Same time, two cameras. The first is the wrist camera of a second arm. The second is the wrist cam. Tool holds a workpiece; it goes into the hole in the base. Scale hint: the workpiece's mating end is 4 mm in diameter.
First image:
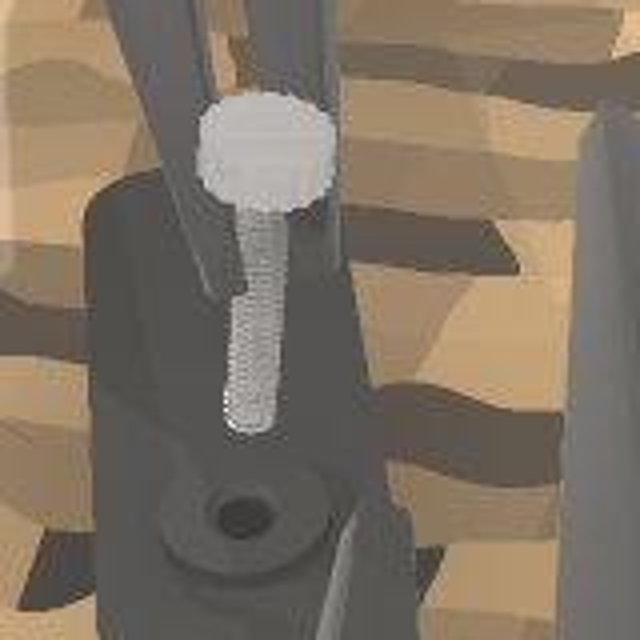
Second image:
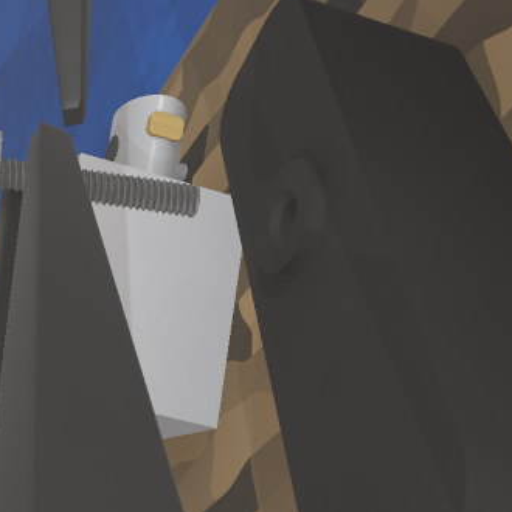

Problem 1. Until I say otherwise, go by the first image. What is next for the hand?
Swing the workpiece's tail end 8.5 degrees left, pivoting on its tip. Shift the workpiece 1 mm left. Then push it straight in.

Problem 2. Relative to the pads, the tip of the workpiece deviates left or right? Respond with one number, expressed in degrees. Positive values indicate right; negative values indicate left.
-16.5

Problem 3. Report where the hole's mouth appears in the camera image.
(244, 510)

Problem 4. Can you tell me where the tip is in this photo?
(249, 418)

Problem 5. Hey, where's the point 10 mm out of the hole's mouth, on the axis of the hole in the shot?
(231, 422)

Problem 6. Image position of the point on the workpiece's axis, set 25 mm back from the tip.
(266, 156)

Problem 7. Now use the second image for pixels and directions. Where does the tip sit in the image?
(195, 201)

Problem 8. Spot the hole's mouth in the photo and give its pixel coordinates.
(282, 216)

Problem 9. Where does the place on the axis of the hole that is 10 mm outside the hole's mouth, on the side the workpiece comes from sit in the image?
(204, 193)

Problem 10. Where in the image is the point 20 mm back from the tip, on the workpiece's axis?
(26, 177)

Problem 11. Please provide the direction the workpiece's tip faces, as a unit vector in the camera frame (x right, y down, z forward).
[0.98, 0.14, 0.12]

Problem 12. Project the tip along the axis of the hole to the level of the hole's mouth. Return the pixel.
(276, 224)

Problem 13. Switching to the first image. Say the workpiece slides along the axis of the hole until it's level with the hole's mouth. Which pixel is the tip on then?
(262, 509)
